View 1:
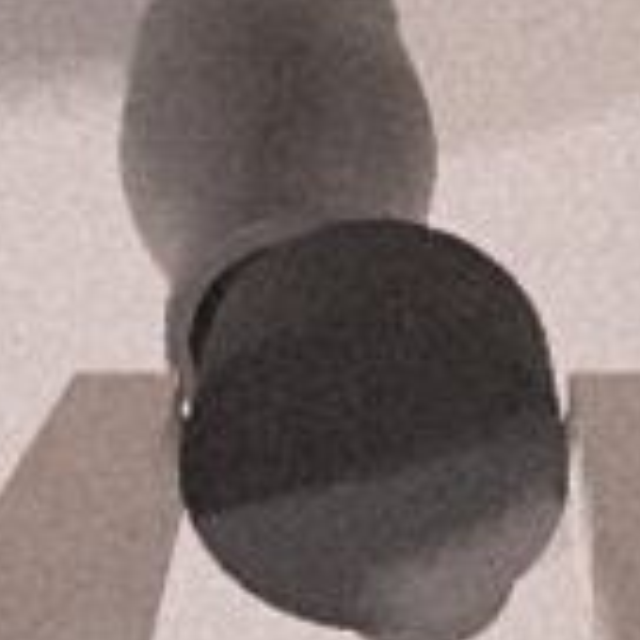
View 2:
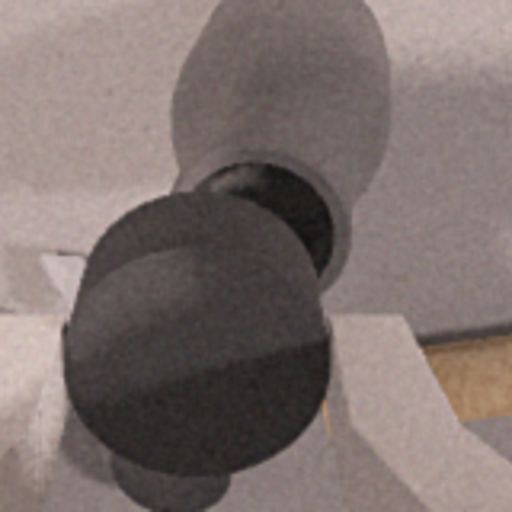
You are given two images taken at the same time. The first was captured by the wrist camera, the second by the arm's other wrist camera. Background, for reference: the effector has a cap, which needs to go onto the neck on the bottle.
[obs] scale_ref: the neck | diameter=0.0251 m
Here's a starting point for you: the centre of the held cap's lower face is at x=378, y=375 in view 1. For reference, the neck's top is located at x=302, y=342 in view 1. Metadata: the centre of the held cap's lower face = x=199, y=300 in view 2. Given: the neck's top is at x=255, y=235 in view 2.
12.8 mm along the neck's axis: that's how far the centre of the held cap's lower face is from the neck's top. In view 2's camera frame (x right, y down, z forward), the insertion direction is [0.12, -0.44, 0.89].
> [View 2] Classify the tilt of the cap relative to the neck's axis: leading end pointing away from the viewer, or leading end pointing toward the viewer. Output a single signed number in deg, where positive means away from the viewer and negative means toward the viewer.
2

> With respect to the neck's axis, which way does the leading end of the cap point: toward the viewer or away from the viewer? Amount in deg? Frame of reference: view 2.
away, 2°

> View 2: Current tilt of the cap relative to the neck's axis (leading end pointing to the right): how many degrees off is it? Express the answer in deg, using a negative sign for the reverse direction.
-7

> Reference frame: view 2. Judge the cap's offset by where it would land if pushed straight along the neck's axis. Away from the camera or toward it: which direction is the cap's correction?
Toward the camera.
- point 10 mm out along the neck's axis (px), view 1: x=308, y=395
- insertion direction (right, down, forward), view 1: [-0.12, -0.42, 0.90]
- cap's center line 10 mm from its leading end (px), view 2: x=197, y=343
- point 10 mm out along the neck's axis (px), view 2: x=248, y=270
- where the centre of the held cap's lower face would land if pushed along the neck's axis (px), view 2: x=212, y=254
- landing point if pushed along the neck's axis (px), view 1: x=363, y=308

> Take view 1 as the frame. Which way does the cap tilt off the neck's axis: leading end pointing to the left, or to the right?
right
